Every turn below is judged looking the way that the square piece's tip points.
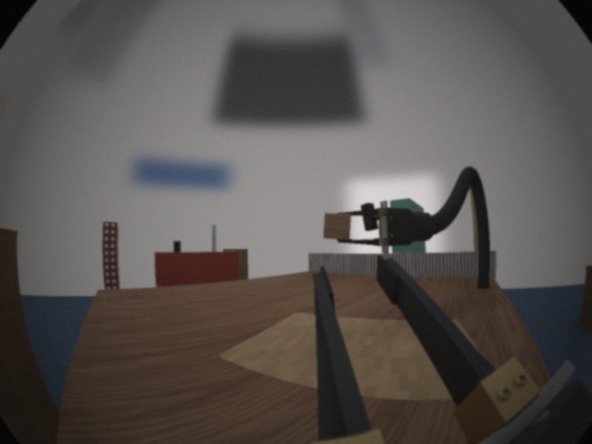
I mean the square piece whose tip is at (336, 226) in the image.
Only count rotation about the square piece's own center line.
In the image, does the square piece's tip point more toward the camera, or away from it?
toward
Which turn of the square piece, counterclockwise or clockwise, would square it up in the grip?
clockwise
